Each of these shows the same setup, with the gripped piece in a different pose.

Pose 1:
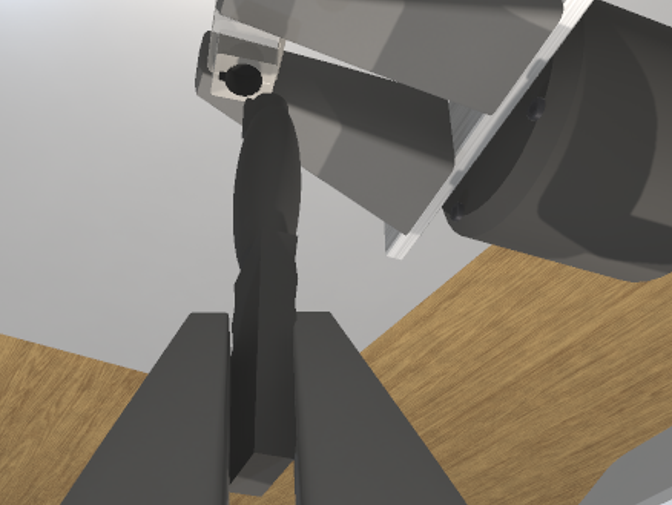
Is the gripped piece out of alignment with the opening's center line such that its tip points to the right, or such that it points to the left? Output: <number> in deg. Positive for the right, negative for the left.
-1
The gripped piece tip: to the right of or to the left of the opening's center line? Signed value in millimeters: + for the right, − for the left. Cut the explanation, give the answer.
+5.9
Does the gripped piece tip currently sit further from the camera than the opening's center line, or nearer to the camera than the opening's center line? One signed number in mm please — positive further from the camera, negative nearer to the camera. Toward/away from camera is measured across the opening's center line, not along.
-1.6

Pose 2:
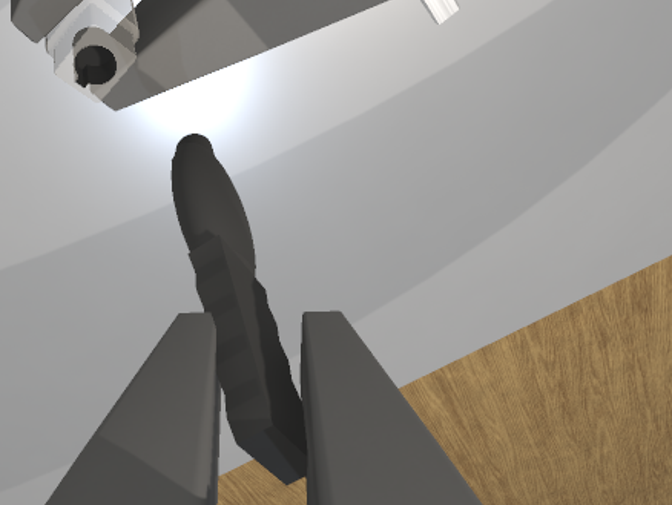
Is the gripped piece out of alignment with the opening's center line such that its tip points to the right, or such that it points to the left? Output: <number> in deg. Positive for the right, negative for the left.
-1
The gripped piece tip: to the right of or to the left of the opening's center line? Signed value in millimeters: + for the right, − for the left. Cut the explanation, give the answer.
+17.0
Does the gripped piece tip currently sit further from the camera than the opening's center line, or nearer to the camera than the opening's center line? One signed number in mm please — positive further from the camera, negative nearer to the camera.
+20.8

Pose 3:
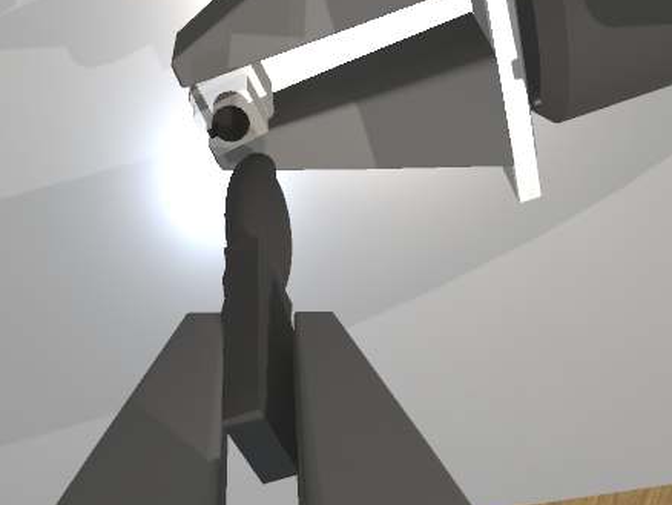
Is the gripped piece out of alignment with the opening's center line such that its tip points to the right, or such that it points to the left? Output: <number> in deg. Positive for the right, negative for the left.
0
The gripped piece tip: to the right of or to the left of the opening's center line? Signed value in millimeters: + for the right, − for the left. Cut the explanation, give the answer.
+6.2
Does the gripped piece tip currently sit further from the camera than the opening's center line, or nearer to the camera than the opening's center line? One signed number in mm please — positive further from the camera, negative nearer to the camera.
+10.4

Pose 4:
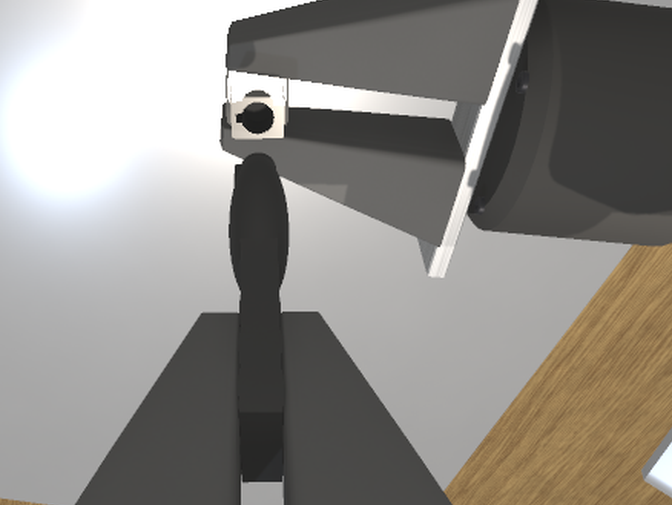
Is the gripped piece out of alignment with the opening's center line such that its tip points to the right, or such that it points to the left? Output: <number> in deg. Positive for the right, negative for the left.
0
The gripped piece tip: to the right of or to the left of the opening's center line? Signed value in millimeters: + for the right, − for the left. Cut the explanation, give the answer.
0.0
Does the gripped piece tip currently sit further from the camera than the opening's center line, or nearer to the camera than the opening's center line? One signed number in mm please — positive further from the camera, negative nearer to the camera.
0.0

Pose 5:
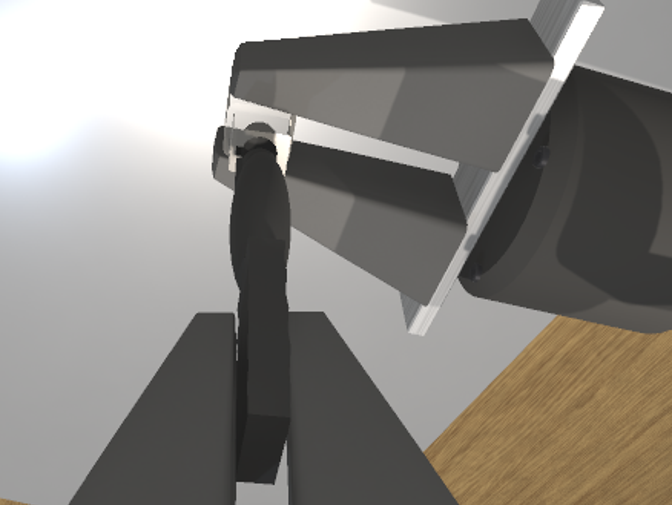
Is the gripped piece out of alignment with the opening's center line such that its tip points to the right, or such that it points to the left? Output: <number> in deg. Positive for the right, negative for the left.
0
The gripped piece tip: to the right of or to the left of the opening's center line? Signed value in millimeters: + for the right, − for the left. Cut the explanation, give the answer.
0.0
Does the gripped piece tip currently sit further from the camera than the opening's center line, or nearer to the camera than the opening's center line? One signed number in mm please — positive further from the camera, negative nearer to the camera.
0.0

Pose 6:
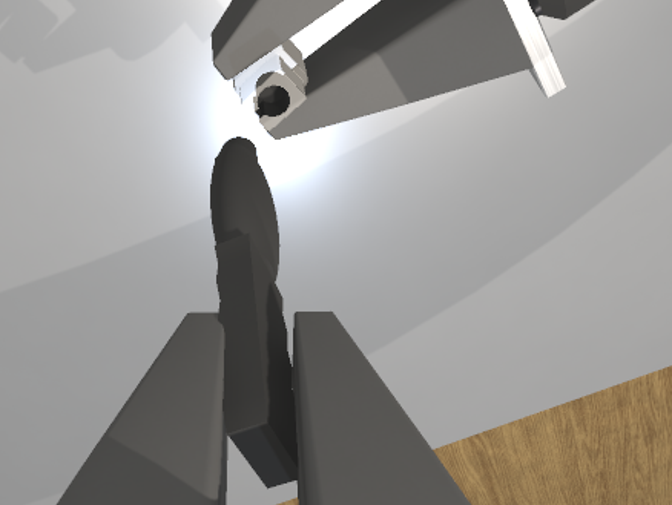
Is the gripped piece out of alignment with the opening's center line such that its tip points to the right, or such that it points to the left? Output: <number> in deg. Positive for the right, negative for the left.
0
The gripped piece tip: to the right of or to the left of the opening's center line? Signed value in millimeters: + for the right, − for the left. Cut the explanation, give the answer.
-9.9
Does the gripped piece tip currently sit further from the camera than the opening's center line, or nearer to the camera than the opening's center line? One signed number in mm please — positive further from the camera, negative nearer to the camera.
-4.7

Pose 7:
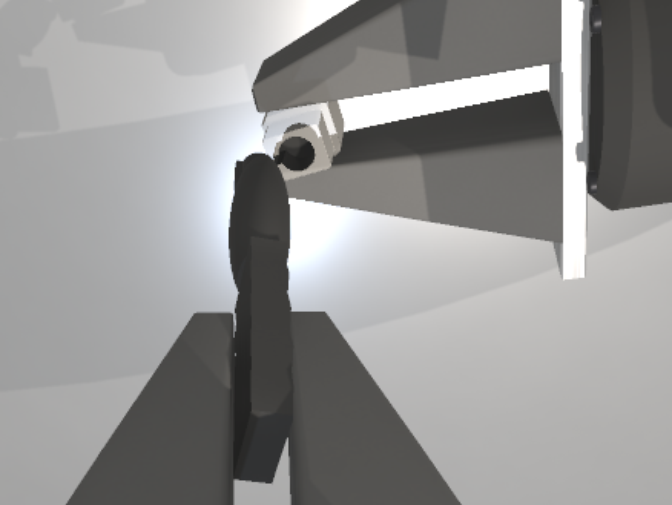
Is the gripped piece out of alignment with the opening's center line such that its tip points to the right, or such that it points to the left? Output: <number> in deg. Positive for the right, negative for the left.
-9
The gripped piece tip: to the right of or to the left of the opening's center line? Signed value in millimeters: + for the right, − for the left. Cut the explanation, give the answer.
-7.4
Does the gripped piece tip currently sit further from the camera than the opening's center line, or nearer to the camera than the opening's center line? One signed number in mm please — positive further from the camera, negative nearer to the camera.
+4.8

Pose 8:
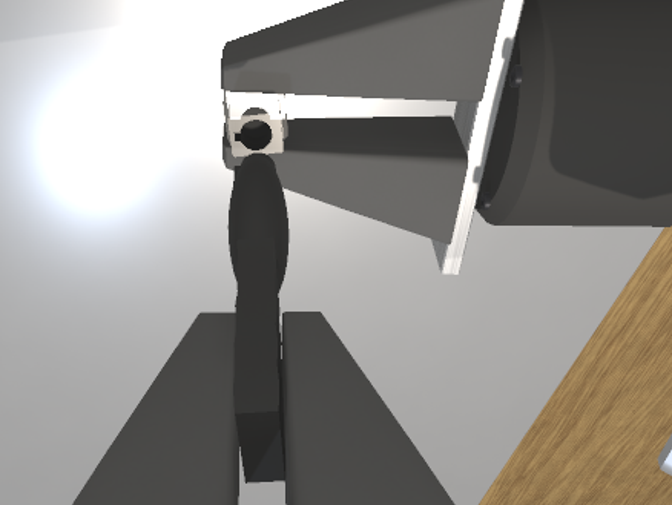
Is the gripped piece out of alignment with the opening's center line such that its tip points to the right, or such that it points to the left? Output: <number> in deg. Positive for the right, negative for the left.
0
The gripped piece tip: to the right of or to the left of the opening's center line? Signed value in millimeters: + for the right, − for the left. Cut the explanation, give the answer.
+0.4
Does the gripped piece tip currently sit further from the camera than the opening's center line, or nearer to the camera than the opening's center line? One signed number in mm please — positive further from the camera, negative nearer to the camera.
-4.8
